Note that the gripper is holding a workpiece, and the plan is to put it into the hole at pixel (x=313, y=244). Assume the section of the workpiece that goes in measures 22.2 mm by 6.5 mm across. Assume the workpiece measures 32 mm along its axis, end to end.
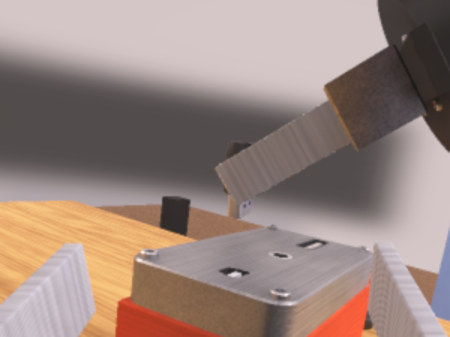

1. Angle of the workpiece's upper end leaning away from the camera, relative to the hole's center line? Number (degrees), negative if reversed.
-1.5

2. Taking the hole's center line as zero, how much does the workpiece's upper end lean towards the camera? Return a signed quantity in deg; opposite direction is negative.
+1.5

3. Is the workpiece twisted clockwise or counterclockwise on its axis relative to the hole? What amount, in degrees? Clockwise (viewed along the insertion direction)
16.8 deg counterclockwise

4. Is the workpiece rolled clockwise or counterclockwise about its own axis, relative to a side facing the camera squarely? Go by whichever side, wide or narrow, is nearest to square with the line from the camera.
clockwise

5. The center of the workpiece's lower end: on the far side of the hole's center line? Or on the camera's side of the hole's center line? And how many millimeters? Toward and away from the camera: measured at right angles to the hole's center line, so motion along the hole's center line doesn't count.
Hard to tell from this view: somewhere between 6 mm to the camera's side and 8 mm to the far side. I'd look again from closer, or from another side.

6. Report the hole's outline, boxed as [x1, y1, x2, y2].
[296, 239, 328, 249]

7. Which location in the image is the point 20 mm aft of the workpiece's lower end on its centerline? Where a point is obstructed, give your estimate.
[242, 170]

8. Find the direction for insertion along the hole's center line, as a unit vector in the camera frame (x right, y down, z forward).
[-0.15, 0.96, 0.21]

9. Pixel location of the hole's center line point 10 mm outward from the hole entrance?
[316, 222]

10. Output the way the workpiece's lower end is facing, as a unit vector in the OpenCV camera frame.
[-0.08, 0.97, 0.24]

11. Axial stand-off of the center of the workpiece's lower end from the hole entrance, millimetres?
8 mm

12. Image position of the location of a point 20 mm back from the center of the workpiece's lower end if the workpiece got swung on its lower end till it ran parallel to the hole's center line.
[245, 170]

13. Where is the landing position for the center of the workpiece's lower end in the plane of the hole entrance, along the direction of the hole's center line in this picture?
[237, 230]
